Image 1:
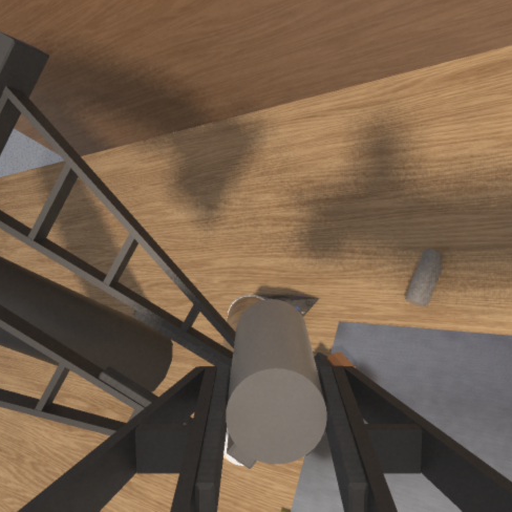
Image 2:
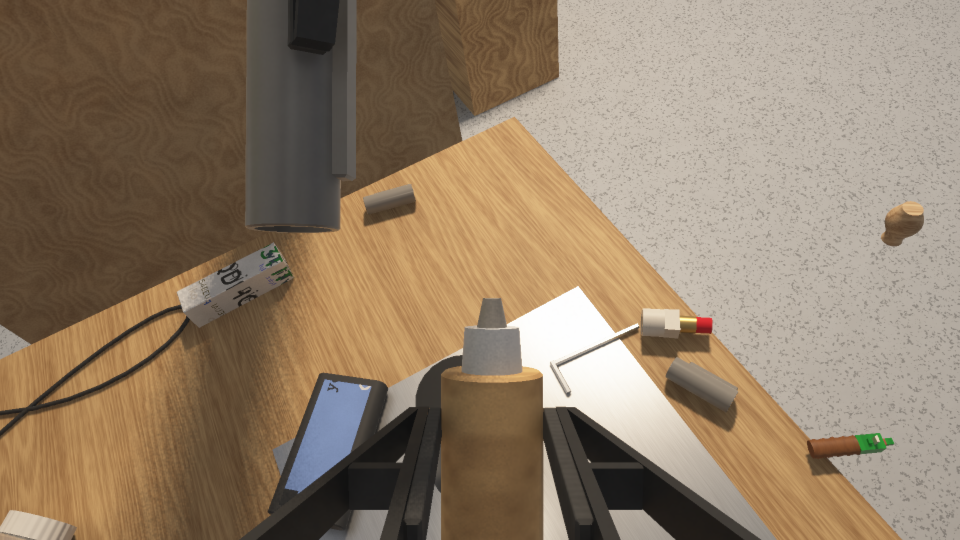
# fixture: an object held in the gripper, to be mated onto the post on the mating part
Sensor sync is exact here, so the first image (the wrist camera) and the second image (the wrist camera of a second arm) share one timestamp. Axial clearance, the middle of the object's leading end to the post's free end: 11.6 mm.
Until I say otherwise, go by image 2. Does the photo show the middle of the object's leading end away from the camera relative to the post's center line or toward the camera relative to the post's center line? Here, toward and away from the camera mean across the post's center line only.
Toward
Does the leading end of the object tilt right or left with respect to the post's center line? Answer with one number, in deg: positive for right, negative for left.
0
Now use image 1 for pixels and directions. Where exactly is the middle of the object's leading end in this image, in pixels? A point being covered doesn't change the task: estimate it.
(271, 333)
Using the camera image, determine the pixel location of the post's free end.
(242, 457)
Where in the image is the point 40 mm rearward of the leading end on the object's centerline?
(276, 414)
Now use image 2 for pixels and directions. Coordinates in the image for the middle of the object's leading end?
(293, 229)
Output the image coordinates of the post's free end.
(492, 298)
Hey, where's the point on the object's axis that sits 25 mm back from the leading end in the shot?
(294, 79)
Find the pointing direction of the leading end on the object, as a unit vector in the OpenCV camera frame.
[0.00, 1.00, -0.02]
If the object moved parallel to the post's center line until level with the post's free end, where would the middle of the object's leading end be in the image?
(293, 299)
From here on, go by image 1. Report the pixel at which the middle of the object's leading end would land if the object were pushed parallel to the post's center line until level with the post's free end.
(270, 318)
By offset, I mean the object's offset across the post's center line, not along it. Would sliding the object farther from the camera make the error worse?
No
